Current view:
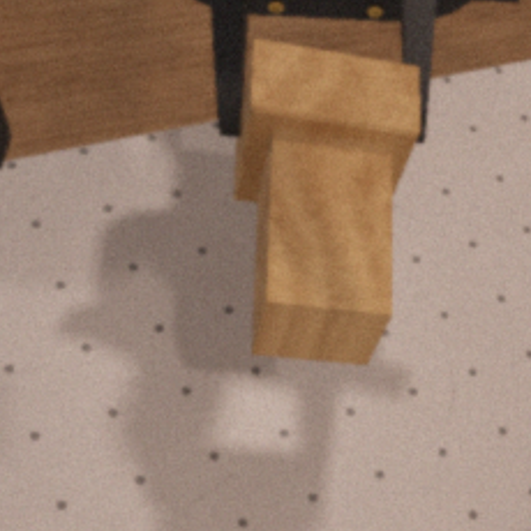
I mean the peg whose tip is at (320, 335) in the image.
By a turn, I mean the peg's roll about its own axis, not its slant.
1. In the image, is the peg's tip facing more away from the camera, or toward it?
toward
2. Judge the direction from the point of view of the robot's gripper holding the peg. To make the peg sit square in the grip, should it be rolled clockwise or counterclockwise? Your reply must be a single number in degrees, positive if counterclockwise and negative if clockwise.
-11
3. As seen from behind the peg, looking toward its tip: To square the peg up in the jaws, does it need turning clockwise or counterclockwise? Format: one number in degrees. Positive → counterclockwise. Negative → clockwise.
-11
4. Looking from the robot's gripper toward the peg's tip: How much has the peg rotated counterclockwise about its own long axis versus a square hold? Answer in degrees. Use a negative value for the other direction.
11
